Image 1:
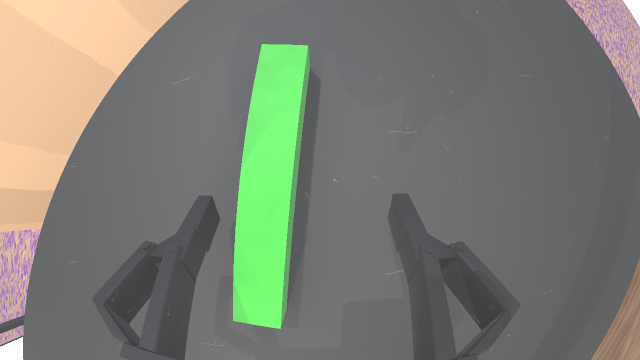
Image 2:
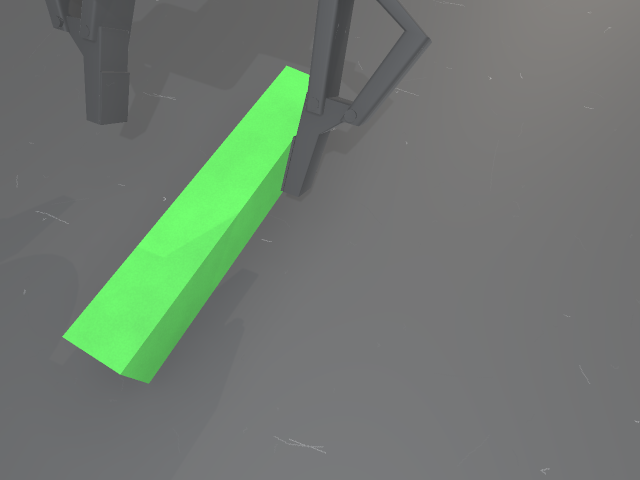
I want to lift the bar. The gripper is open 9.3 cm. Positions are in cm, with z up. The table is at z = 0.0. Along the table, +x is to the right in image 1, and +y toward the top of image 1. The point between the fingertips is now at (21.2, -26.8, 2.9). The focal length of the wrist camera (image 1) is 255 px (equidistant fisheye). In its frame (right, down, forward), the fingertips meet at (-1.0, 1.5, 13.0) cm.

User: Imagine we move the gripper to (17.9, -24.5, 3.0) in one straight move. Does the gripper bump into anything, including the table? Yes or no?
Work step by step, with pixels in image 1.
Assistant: Path of the gripper's tip: (301, 208) to (239, 165)
Height above the table: 2.9 cm to 3.0 cm
Nothing is in the way.
Answer: No

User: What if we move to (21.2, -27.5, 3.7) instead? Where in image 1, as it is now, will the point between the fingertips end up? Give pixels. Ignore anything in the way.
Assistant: (299, 224)

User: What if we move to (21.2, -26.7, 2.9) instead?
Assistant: (301, 207)

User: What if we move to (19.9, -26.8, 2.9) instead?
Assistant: (277, 208)

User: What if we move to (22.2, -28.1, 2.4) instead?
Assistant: (321, 233)
